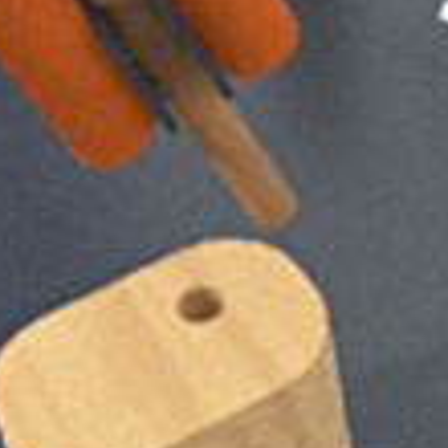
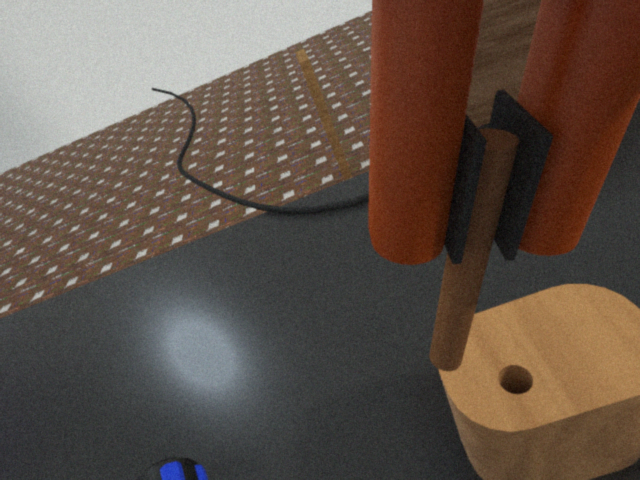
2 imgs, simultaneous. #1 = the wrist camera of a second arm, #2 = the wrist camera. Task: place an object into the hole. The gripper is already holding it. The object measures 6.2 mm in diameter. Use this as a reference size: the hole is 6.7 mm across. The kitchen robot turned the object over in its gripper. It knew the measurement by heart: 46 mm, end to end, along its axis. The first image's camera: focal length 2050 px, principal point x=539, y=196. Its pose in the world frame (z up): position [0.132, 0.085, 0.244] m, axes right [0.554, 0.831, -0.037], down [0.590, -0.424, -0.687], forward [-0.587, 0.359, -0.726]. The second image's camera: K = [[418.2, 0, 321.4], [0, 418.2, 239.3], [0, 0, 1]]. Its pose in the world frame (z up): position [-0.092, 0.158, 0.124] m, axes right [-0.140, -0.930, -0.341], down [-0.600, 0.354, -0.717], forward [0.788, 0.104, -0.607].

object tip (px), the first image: x=274, y=207
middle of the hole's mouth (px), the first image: x=200, y=304
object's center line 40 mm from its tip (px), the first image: x=140, y=19
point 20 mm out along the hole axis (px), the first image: x=175, y=202
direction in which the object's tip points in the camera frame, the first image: [0.29, 0.55, 0.78]
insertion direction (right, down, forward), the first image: [0.04, 0.69, 0.73]
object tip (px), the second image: x=445, y=357
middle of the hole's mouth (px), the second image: x=515, y=379
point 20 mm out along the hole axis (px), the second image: x=508, y=321
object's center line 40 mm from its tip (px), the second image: x=483, y=182
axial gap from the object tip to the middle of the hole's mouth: 12.9 mm
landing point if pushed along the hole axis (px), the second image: x=455, y=390
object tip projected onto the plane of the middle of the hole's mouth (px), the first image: x=287, y=272
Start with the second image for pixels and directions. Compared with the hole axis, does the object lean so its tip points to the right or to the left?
left
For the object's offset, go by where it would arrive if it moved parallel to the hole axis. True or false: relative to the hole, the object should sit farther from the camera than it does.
True
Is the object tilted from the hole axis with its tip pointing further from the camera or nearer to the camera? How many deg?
nearer, 3°
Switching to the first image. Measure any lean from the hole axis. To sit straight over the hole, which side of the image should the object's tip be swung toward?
Left
